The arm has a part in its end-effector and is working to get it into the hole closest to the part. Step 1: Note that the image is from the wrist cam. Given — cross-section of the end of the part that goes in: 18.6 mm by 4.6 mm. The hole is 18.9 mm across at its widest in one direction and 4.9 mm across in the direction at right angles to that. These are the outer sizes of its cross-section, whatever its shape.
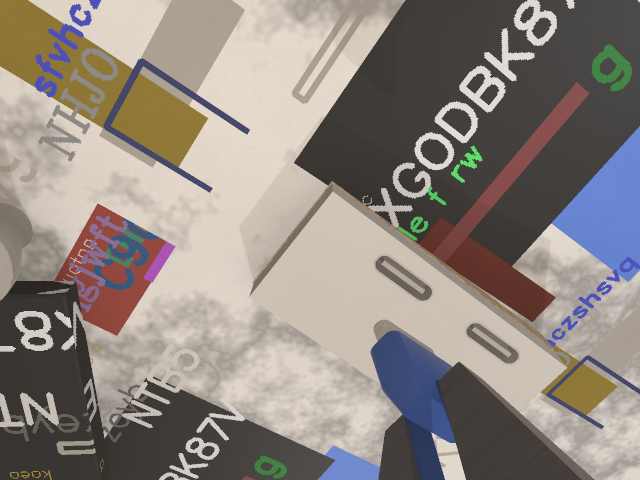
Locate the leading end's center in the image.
[403, 341]
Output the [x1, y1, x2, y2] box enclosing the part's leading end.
[369, 316, 436, 364]
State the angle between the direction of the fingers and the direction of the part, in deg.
9°
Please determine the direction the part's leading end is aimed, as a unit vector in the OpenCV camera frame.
[-0.12, -0.41, 0.90]
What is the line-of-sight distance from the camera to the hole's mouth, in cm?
13.3 cm
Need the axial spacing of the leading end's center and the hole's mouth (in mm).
20 mm
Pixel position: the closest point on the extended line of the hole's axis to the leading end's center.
[417, 313]
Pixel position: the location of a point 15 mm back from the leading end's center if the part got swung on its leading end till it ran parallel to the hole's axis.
[415, 379]
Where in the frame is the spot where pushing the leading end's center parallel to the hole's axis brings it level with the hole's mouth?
[392, 302]
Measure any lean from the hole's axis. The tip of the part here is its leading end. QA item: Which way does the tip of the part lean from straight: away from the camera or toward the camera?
The tip leans 7° toward the camera.
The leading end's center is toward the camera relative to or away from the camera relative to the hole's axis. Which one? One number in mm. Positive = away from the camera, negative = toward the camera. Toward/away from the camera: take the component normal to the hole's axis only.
6
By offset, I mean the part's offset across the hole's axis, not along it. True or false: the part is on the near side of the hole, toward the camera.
False
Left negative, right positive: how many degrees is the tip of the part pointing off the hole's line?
-5°
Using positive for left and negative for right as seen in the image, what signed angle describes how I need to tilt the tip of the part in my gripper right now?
-5°
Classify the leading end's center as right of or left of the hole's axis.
Left
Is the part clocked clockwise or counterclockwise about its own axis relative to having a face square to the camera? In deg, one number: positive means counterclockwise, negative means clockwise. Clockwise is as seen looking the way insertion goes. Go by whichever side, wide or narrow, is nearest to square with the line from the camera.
27
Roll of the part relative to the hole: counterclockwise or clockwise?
Clockwise
